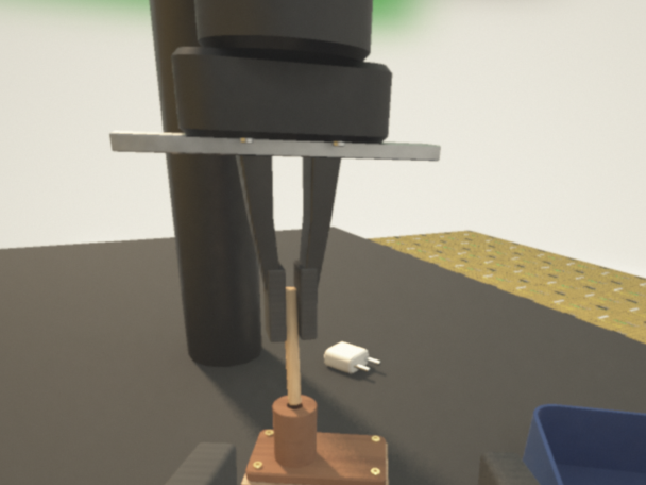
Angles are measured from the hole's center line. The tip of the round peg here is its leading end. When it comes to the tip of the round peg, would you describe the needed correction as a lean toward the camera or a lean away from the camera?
Away

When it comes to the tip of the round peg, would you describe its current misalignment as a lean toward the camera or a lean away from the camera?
Toward

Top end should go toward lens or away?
toward

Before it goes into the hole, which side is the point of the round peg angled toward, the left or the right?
It's angled toward the right.

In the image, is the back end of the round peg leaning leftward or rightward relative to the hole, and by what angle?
Leftward, 2°
